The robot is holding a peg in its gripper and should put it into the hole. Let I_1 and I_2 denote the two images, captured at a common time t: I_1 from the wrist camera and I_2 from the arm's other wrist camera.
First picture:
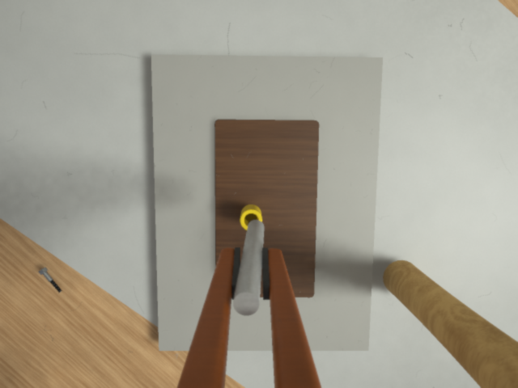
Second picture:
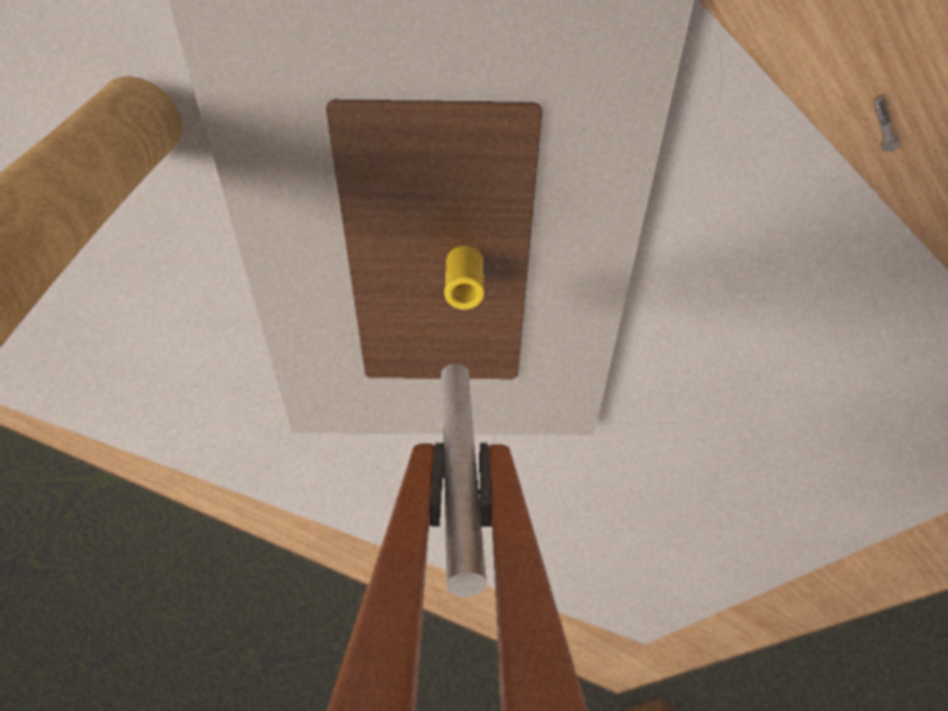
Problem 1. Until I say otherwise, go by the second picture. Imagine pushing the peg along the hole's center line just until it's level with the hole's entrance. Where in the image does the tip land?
(457, 302)
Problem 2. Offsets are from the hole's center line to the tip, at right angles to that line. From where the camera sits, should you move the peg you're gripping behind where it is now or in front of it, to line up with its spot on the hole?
In front
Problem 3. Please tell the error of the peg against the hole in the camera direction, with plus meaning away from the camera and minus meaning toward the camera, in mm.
+3 mm
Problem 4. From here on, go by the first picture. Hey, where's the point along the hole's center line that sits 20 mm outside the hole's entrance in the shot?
(250, 228)
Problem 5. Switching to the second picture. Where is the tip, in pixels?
(455, 374)
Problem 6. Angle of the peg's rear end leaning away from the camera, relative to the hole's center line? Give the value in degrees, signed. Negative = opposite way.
-7
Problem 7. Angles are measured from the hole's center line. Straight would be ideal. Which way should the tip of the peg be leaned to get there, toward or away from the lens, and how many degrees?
Toward the lens, 7°
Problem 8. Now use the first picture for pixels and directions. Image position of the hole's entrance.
(251, 220)
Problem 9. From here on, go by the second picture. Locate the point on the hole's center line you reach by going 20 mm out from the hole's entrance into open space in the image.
(464, 335)
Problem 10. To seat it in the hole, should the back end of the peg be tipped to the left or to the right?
left
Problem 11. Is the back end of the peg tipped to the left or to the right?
right
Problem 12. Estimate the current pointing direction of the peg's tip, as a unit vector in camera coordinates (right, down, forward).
[-0.06, -0.57, 0.82]
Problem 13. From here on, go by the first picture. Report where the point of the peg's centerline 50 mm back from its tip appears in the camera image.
(249, 277)
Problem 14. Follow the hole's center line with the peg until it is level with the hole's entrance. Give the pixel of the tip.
(255, 214)
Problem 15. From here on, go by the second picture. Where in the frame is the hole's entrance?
(464, 294)
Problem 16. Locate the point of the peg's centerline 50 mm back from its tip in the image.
(462, 515)
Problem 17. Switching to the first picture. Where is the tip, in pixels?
(255, 227)
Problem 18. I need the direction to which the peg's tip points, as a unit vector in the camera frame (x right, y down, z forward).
[0.04, -0.25, 0.97]
